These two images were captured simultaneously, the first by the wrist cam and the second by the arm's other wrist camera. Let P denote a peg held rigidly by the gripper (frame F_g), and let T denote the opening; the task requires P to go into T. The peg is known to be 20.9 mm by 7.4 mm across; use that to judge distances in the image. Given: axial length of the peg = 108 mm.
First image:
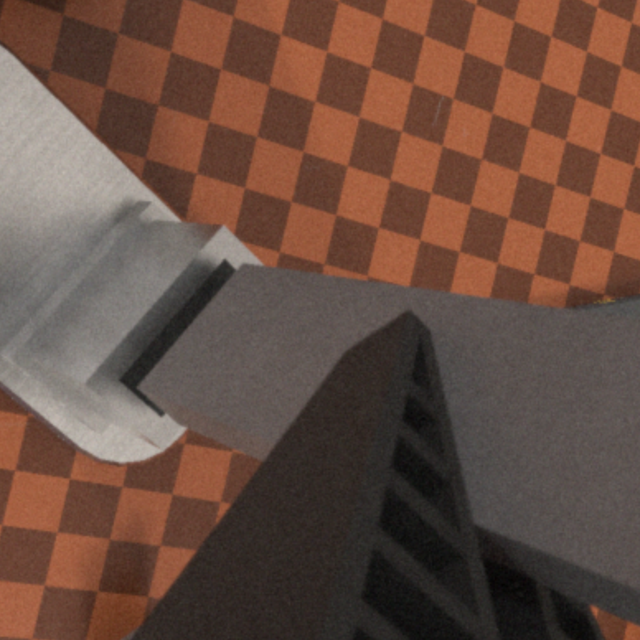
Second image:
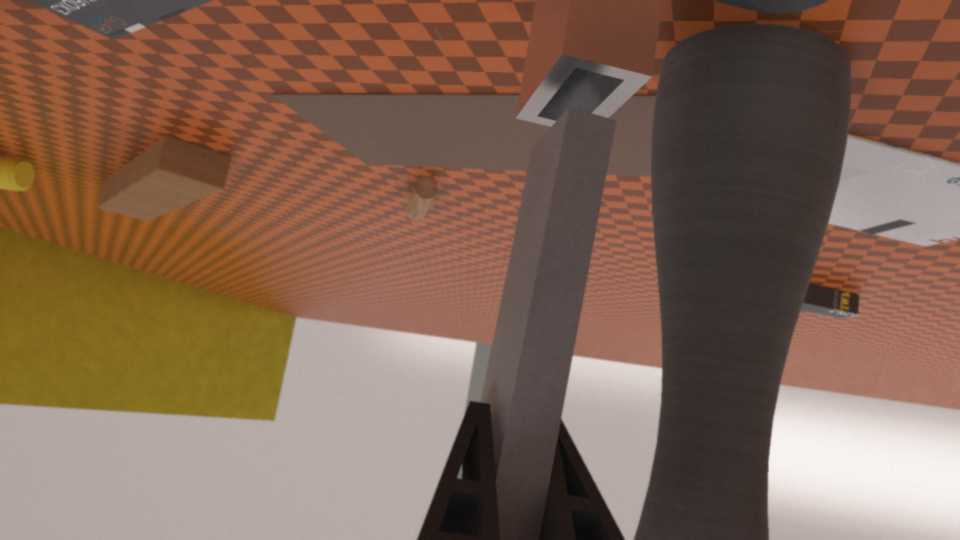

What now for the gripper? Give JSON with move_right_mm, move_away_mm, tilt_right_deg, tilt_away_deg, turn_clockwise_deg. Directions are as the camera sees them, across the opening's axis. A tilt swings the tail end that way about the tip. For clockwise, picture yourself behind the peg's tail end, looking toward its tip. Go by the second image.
{"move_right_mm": 0.1, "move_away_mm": 0.0, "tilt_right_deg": 2, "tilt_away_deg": -1, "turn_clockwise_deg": 0}
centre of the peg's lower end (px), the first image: (210, 343)
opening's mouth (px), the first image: (193, 337)
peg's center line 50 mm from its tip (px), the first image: (421, 402)
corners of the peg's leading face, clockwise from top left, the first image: (243, 262), (281, 301), (178, 424), (136, 387)
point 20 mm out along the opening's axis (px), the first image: (252, 354)
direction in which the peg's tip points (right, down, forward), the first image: [-0.54, -0.13, 0.83]
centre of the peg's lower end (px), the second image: (571, 134)
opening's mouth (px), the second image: (577, 99)
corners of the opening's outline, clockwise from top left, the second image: (575, 67), (624, 79), (578, 126), (536, 116)
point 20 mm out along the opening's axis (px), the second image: (559, 217)
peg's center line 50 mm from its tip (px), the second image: (510, 446)
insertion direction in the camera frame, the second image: [0.16, -0.97, 0.18]
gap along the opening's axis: 6.1 mm
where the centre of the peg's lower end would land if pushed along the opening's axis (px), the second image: (576, 99)
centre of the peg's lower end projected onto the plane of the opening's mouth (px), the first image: (194, 338)
